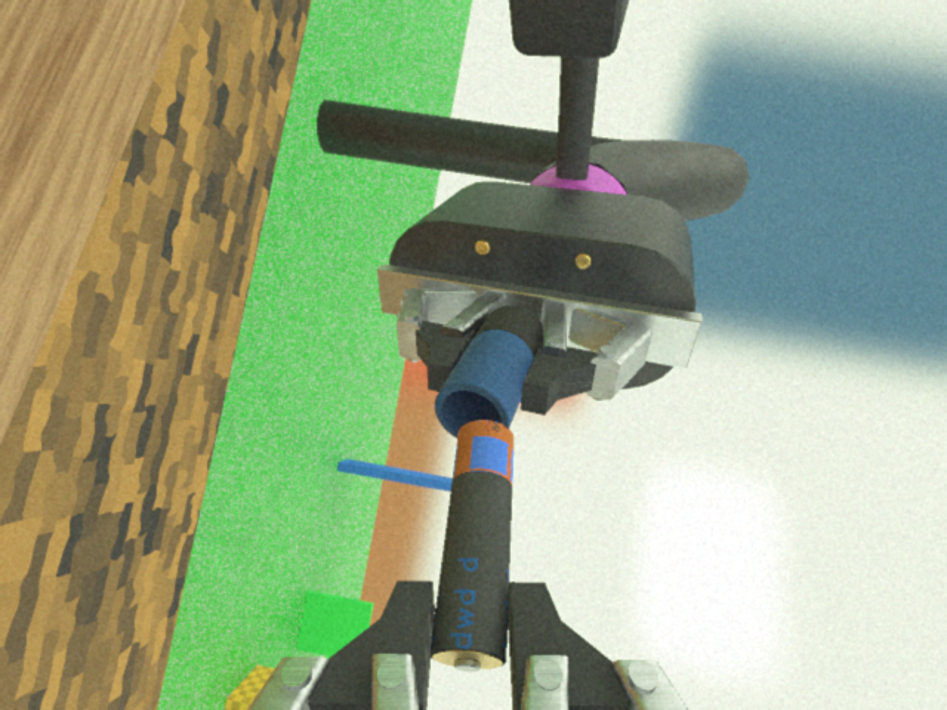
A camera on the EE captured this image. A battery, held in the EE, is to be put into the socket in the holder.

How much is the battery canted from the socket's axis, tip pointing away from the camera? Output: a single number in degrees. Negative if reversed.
-7
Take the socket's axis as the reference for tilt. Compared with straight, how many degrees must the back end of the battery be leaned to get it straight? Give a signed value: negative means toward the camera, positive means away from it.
-7°
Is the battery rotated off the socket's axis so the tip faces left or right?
Left
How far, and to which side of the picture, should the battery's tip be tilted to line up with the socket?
17° to the right
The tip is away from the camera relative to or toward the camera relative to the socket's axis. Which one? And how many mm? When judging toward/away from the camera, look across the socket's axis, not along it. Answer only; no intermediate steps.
Away, 0.3 mm
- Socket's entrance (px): (470, 416)
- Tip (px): (486, 436)
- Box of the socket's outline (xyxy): [441, 390, 501, 440]
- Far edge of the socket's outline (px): (461, 436)
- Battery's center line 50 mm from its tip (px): (467, 660)
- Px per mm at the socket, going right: 3.9
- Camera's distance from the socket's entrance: 12.7 cm
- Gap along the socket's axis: 3.5 mm
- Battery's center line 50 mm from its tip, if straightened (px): (398, 623)
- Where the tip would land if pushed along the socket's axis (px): (490, 427)
